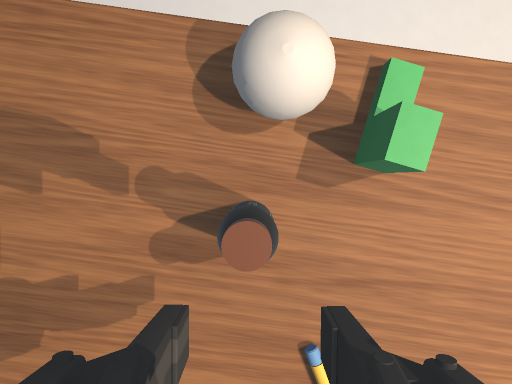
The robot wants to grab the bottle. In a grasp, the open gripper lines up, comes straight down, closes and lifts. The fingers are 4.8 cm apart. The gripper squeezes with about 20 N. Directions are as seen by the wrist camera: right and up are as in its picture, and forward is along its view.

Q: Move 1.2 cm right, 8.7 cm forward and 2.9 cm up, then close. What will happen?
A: A finger hits the bottle on the way in.
